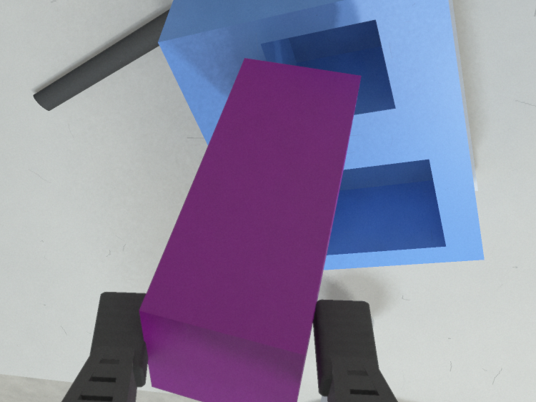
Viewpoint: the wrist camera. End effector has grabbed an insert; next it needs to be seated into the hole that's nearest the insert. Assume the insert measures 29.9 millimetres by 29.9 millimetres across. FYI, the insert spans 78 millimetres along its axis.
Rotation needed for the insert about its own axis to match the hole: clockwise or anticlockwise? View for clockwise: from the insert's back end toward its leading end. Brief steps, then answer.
Across its leading end, its midline runs from (243, 101) to (352, 120)
Matched to the hole, that would run from (245, 115) to (352, 105)
So it's rolled about 19° clockwise
=> Anticlockwise
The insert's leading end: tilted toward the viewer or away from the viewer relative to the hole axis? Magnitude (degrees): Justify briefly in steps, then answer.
If it were straight, the insert would be seen about 41° from end-on
It's seen about 41° from end-on
Its back end leans 41 - 41 = 0°
=> 0°
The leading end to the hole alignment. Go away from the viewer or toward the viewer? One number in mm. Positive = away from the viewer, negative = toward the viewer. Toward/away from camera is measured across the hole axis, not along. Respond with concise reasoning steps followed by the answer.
Leading end at (296, 110), hole at (329, 76)
Gap along the axis ≈ 11.6 mm
Pushed straight in, it lands at (299, 83)
Its miss has a component of 8.6 px away from the viewer
Scale that way ≈ 2.8 px/mm
Offset = 8.6 / 2.8 = 3.1 mm
=> -3.1
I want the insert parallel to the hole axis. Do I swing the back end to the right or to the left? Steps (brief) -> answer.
Leading end at (296, 110)
50 mm back along its center line: (254, 255)
If it were straight, that would be at (282, 261)
The difference has a component of 28.5 px to the left
At about 4.62 px/mm, that's 28.5 / 4.62 = 6.2 mm
Its back end leans asin(6.2 / 50) = 7° that way, so its leading end points to the right
=> Right
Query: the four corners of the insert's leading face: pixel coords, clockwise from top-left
(244, 57), (361, 75), (345, 159), (242, 140)
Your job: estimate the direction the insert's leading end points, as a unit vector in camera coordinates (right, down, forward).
[0.31, -0.67, 0.67]
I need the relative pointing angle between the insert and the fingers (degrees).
14°
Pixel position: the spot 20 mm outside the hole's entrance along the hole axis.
(327, 125)
